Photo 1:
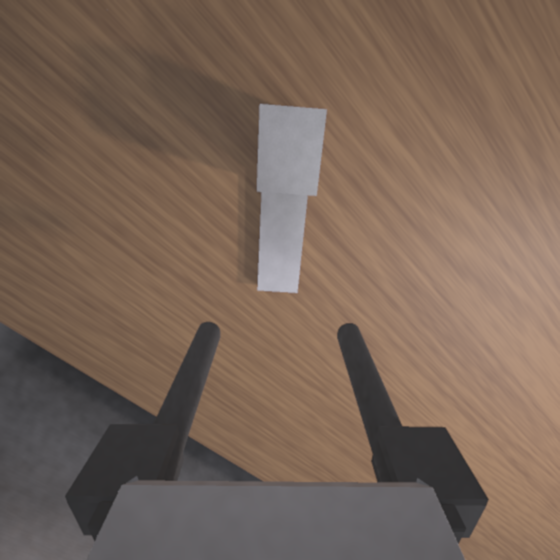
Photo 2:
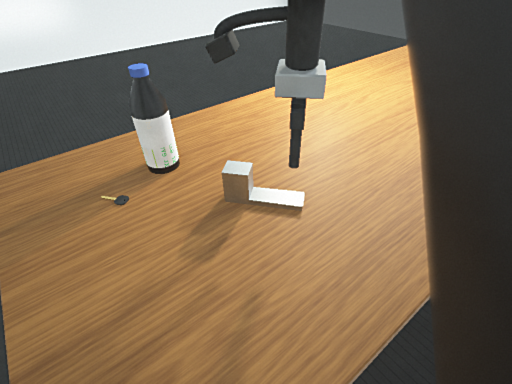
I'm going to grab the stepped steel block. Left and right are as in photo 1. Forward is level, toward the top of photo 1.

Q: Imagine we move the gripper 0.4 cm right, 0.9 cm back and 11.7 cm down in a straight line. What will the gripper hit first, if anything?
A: The table
